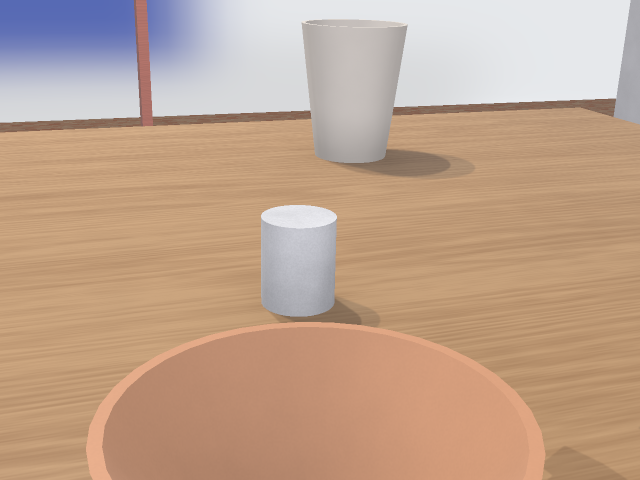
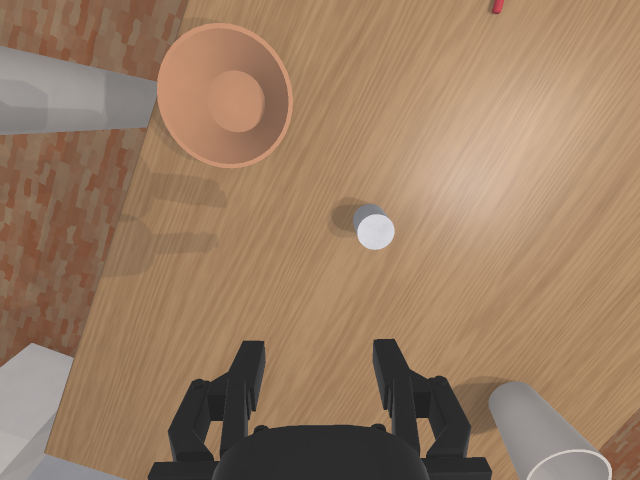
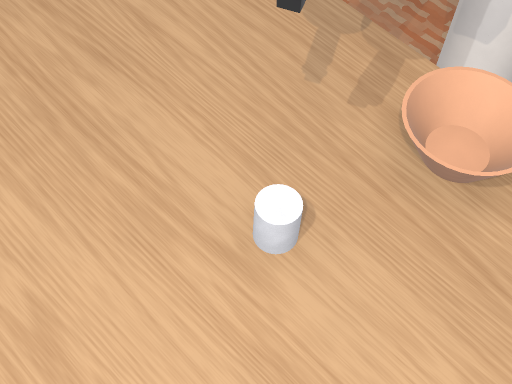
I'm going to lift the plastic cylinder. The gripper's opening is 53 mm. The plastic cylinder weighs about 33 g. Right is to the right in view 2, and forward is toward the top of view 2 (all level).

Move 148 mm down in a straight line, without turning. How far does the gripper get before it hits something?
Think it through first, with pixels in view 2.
Path of the gripper's tip: (319, 350) to (317, 247)
Height above the table: 198 mm to 51 mm
Nothing is in the way.
Answer: All the way
